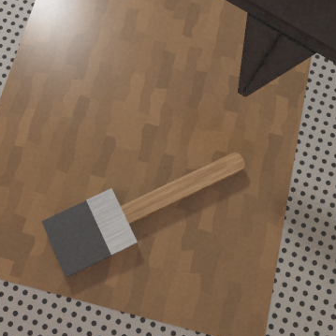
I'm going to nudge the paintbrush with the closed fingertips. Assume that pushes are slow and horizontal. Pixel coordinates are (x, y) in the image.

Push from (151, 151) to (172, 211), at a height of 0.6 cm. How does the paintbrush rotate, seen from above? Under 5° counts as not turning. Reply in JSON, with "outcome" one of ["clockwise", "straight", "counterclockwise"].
{"outcome": "clockwise"}
